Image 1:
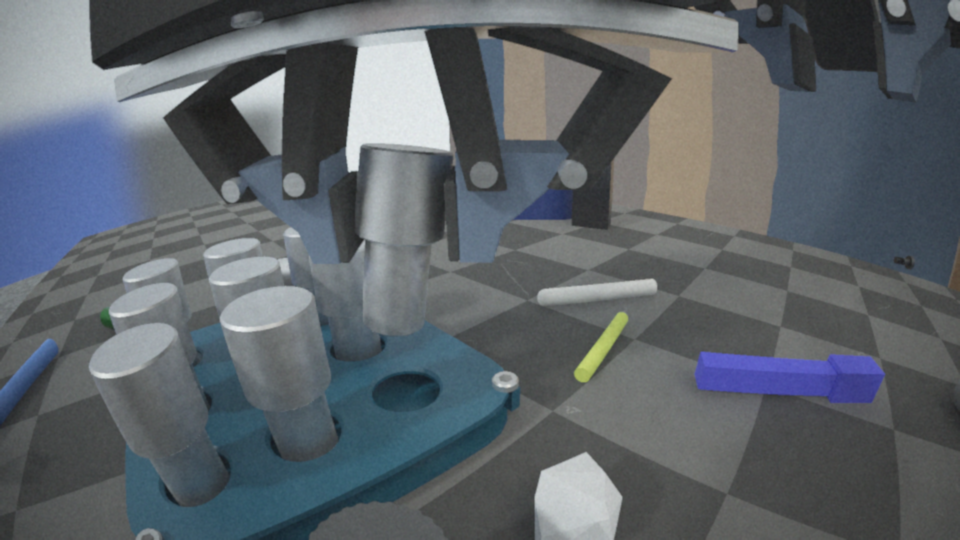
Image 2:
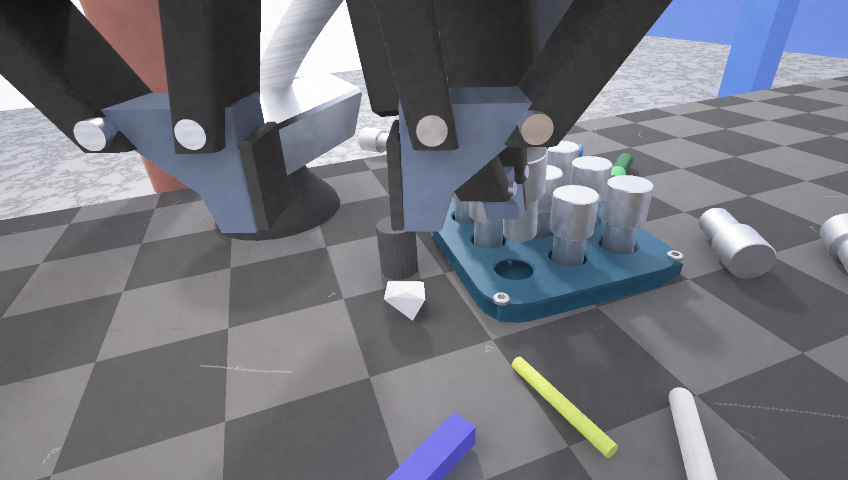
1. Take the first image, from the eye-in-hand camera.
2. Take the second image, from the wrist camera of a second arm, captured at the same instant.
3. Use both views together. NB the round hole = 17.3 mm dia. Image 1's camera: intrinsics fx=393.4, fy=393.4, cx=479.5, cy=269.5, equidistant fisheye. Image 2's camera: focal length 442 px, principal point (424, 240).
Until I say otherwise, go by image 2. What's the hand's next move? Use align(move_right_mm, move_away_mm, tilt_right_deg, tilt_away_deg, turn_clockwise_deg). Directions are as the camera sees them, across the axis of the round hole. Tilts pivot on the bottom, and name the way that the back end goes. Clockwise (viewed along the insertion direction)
align(-1.5, -0.8, 2, 9, 0)
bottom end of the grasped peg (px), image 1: (393, 323)
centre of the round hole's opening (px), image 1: (405, 387)
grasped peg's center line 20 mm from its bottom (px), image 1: (398, 240)
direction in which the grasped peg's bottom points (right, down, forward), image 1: [-0.14, 0.93, 0.34]
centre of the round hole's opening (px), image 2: (513, 267)
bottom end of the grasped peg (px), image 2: (519, 233)
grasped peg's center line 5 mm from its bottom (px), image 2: (519, 223)
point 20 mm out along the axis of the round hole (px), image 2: (516, 229)
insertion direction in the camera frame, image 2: [0.05, 0.86, 0.51]
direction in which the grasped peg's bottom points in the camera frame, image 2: [0.12, 0.77, 0.62]
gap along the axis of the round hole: 17.6 mm
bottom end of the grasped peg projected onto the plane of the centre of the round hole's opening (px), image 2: (517, 266)
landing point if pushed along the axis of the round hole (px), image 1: (401, 384)
